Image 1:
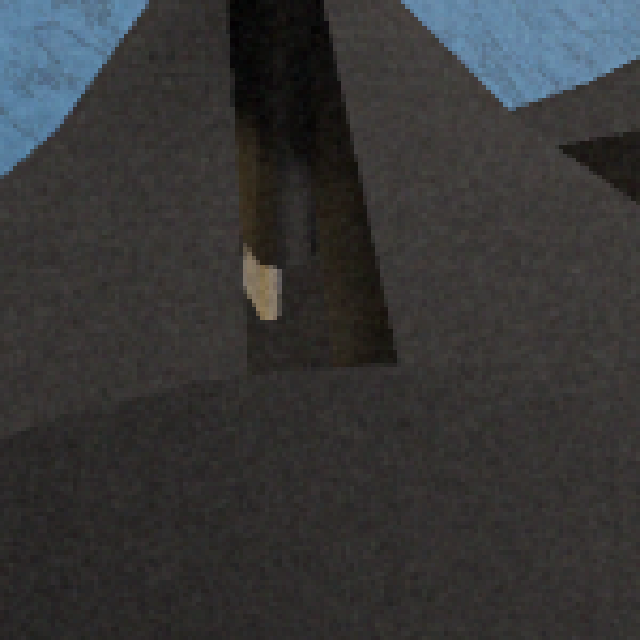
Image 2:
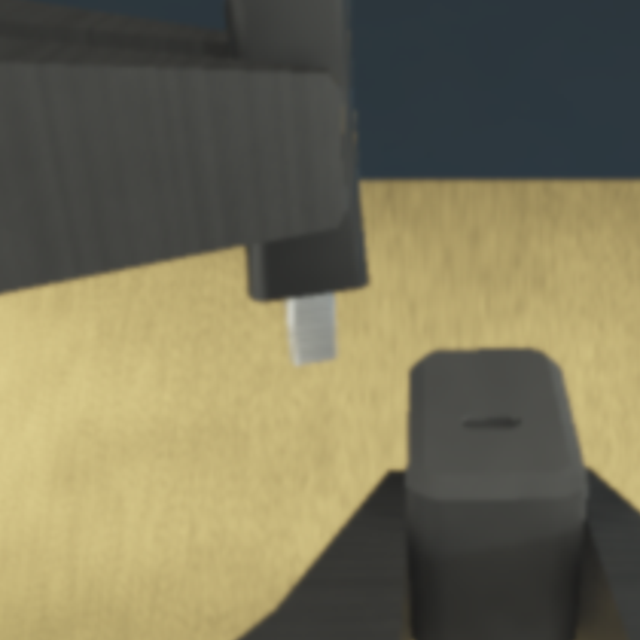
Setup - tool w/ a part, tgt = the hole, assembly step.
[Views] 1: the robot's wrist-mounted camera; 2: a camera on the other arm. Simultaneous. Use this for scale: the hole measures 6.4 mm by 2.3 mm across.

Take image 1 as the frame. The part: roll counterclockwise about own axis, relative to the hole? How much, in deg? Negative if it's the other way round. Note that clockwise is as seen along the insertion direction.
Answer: +18
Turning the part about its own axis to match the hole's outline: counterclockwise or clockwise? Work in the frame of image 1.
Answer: clockwise
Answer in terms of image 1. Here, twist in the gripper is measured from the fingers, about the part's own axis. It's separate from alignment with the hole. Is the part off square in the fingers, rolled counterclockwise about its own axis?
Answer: yes
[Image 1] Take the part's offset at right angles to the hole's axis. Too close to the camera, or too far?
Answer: Too close.
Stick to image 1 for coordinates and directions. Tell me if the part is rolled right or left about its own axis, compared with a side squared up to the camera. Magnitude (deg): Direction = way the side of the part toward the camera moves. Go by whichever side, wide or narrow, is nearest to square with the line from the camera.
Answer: Hard to tell from this view: probably between 2° right and 33° right. I'd look again from closer, or from another side.
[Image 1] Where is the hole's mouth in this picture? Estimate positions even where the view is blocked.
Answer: (395, 166)
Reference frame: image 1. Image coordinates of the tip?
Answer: (261, 300)
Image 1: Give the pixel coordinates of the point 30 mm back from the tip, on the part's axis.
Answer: (267, 33)
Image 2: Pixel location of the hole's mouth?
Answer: (491, 421)
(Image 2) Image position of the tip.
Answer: (314, 359)
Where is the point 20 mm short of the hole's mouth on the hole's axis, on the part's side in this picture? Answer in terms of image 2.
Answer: (494, 259)
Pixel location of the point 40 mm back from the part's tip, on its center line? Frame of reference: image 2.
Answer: (289, 34)
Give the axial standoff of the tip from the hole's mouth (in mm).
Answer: 0.2 mm
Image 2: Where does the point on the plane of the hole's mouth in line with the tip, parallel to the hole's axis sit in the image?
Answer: (314, 360)
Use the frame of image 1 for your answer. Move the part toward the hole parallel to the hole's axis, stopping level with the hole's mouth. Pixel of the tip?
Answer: (261, 301)
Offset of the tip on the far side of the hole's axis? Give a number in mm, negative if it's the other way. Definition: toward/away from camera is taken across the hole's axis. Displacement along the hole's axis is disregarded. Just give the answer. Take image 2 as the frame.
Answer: +16.7
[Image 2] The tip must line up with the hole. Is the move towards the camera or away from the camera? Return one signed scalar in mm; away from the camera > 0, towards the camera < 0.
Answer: -16.7
